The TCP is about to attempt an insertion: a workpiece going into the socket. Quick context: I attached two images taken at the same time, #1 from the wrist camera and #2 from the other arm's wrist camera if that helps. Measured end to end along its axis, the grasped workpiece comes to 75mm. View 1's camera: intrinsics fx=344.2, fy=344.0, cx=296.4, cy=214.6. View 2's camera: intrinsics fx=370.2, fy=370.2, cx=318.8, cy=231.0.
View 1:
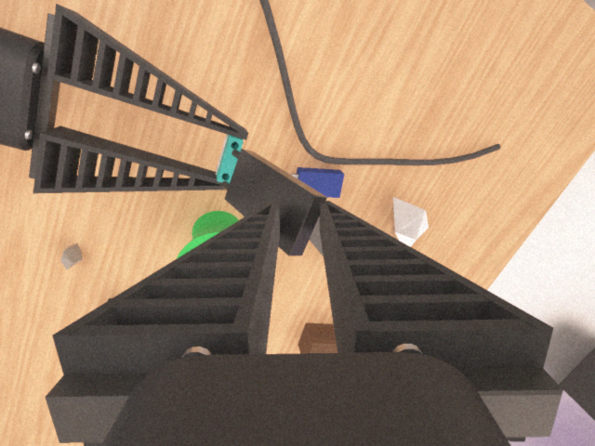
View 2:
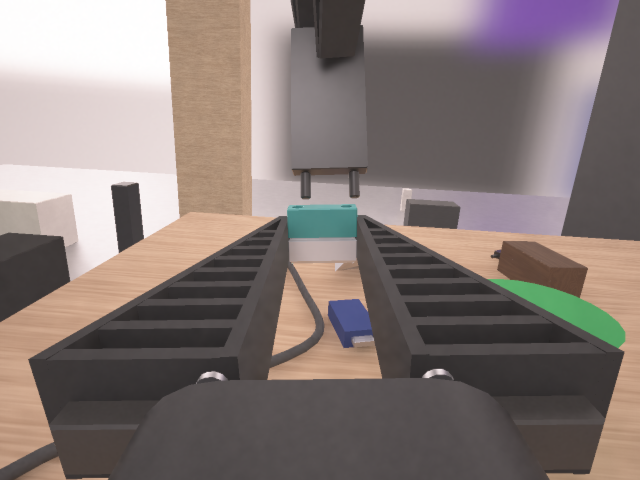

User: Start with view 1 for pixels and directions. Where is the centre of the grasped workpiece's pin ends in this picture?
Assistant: [229, 168]

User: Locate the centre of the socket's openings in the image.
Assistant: [230, 161]

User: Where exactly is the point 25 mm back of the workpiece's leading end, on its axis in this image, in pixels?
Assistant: [251, 184]

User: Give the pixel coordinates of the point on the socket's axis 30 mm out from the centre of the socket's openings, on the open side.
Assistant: [234, 175]

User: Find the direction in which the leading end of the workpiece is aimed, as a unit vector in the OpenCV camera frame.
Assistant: [-0.61, -0.45, 0.65]

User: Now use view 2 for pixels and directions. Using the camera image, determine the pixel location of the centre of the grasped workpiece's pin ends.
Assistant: [330, 198]

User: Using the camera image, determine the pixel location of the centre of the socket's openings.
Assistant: [322, 206]

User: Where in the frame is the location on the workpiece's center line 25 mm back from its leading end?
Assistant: [329, 140]

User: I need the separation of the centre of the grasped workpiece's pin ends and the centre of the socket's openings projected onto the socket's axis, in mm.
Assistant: 3.4

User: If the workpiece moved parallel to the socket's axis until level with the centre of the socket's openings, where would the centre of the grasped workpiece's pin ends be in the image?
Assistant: [330, 206]

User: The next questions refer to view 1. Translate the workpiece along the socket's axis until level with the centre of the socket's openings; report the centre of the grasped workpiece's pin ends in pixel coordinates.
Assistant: [228, 166]

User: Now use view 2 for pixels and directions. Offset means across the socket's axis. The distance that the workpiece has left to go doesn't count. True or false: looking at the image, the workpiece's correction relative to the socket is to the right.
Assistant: False

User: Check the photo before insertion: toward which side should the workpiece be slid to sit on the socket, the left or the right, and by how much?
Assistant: The left, 3.4 mm

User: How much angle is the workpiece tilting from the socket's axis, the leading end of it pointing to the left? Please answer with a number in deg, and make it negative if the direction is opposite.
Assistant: 0

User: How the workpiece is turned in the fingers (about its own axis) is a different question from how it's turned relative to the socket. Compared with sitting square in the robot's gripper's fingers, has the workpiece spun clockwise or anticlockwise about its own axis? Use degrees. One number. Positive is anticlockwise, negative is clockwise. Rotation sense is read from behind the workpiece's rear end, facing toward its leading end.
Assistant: -29

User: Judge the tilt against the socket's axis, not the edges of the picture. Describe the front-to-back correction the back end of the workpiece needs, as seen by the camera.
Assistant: Leaning toward the camera

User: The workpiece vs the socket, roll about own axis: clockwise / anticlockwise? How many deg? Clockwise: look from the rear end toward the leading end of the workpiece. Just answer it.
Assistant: 2° clockwise
